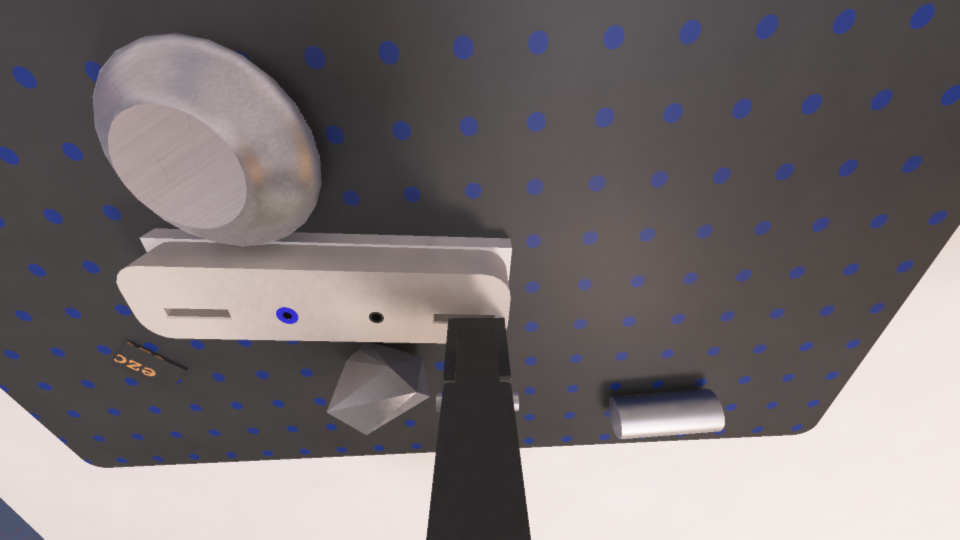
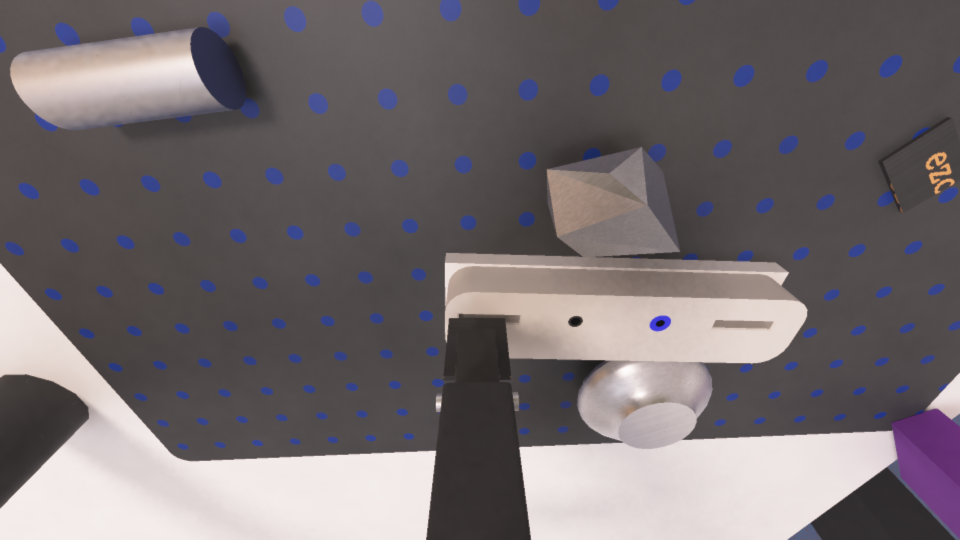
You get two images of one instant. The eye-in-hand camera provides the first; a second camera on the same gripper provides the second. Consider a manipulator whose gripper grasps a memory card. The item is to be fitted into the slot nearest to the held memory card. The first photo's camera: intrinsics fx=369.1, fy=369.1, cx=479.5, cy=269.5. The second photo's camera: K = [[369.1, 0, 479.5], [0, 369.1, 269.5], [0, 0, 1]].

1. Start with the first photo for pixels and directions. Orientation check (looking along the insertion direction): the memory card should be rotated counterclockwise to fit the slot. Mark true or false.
False
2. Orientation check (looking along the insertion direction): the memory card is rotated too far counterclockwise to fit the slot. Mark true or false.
True
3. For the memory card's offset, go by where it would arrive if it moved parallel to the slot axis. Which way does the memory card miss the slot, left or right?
right
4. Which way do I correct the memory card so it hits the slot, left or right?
left
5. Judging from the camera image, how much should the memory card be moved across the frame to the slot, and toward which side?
5.4 mm toward the left
